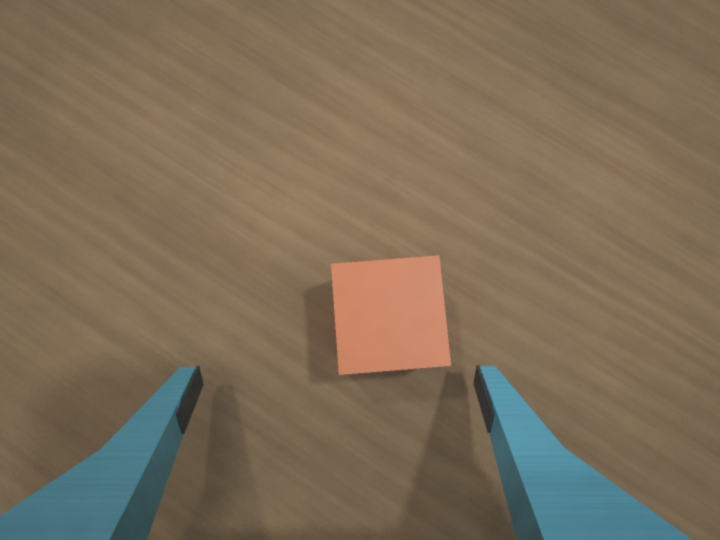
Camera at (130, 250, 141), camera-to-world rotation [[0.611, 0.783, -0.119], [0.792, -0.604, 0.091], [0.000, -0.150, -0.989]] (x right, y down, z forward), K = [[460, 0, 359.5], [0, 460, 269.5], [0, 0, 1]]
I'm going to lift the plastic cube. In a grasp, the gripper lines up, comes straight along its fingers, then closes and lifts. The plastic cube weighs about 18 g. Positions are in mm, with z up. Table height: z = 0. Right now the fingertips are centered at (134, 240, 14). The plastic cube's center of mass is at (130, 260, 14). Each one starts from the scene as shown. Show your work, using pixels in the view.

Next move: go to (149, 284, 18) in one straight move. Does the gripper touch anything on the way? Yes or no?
Path of the gripper's tip: (338, 374) to (503, 317)
Height above the table: 14 mm to 18 mm
After 40 mm, a finger hits the plastic cube at (337, 317).
Answer: Yes

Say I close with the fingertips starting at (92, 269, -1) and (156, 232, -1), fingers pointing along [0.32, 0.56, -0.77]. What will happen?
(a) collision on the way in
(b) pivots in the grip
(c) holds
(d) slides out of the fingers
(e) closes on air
Open fingertips: (331, 206) and (362, 447)
Their height above the table: -1 mm
Way in: a finger hits the table at (348, 451).
Answer: a

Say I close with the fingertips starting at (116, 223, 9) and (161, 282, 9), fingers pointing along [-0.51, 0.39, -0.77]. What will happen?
Open fingertips: (253, 359) and (515, 358)
Their height above the table: 9 mm
Way in: clear.
The fingers overlap it by 9 mm from their tips.
Width at the pads: 26 mm
Once gripped, the pads press on it head-on.
Weight: about 18 g
Center of mass: (386, 316)
The pads can hold that.
Answer: It's held firmly, and lifts cleanly.

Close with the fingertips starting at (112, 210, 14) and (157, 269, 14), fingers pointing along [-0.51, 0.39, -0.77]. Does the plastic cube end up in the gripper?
Open fingertips: (201, 374) and (474, 374)
Their height above the table: 14 mm
Way in: clear.
The fingers overlap it by 3 mm from their tips.
They only catch its edge, so the first finger pushes it aside.
Answer: No.

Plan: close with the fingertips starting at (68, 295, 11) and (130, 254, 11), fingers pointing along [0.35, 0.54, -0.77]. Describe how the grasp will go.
Open fingertips: (350, 84) and (370, 328)
Their height above the table: 11 mm
Way in: a finger hits the plastic cube at (336, 330).
Answer: A finger hits the plastic cube on the way in.

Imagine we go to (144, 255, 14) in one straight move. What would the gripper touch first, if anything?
Path of the gripper's tip: (338, 374) to (405, 366)
Height above the table: 14 mm to 14 mm
Nothing is in the way.
Answer: Nothing

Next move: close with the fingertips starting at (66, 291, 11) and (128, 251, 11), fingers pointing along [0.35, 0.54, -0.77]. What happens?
Open fingertips: (337, 87) and (356, 331)
Their height above the table: 11 mm
Way in: a finger hits the plastic cube at (338, 332).
Answer: A finger hits the plastic cube on the way in.
